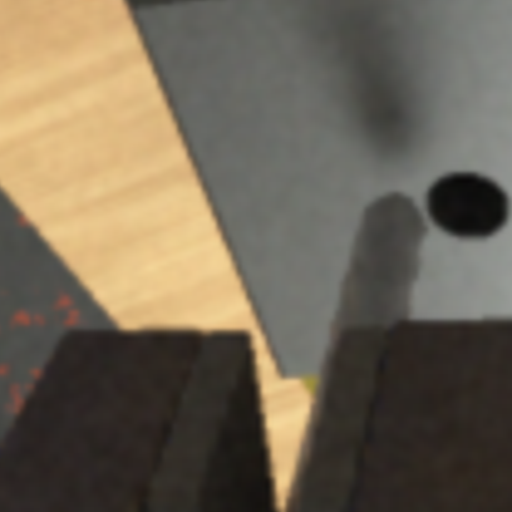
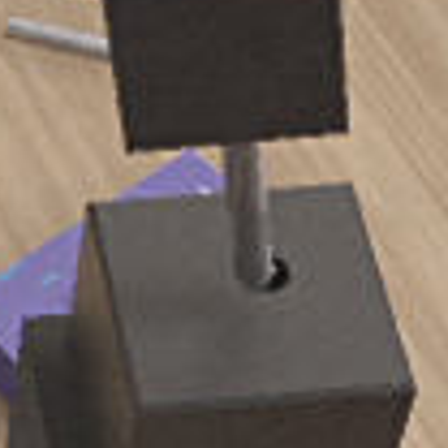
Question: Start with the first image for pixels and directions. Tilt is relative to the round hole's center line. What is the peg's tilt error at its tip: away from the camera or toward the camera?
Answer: The tip is off by 12° away from the camera.

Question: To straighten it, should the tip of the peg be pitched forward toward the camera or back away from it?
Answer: The tip should be pitched forward toward the camera.

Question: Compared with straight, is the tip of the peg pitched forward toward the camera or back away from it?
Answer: The tip is pitched back away from the camera.

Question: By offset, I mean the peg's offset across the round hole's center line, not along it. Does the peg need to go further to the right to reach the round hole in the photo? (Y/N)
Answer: Y

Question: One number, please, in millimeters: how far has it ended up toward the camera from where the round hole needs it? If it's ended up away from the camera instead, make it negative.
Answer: +1 mm

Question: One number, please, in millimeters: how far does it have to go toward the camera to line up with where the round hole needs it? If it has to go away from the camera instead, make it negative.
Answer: -1 mm
